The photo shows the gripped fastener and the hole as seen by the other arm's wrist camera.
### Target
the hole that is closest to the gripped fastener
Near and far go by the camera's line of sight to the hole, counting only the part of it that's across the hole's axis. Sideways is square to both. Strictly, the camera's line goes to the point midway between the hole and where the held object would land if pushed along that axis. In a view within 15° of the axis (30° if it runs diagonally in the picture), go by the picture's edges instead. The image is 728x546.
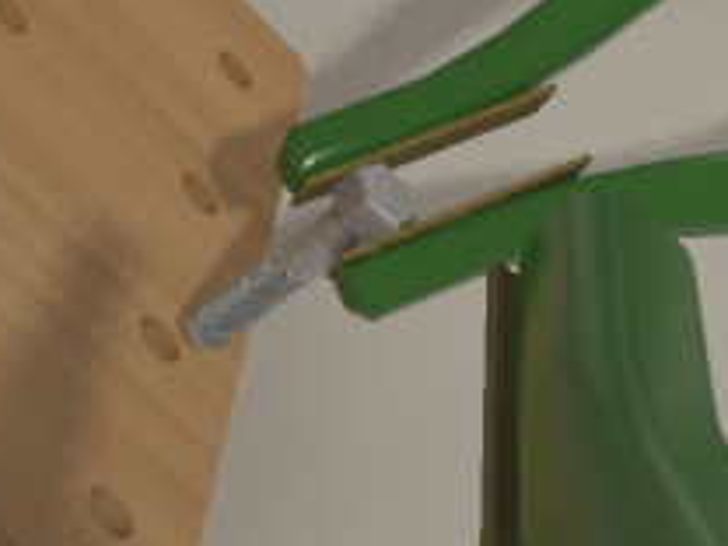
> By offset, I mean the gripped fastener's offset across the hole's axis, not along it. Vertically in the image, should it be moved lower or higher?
Higher
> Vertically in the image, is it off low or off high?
Low
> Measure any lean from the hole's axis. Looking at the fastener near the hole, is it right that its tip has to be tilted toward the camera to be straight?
Yes
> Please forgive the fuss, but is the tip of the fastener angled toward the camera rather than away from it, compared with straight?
No
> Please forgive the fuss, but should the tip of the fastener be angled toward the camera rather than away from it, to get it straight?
Yes
